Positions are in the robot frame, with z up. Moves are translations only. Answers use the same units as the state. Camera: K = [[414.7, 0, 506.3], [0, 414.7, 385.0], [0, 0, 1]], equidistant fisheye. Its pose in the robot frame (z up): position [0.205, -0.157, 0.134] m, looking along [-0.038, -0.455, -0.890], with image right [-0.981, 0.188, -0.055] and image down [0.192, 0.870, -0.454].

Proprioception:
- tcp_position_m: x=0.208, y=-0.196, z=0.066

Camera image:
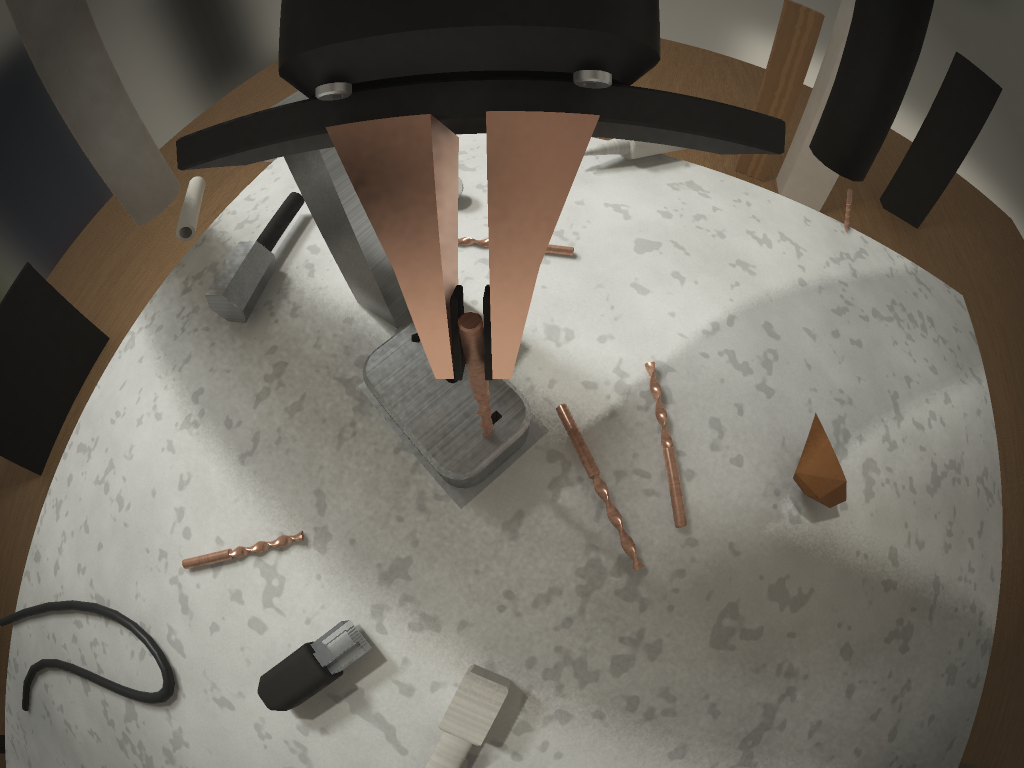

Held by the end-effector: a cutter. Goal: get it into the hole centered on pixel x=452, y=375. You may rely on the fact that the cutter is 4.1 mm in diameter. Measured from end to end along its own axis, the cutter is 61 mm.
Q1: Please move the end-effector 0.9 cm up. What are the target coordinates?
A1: x=0.208, y=-0.196, z=0.075
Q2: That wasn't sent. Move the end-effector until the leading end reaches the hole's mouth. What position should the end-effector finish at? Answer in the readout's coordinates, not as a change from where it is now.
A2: x=0.215, y=-0.216, z=0.068
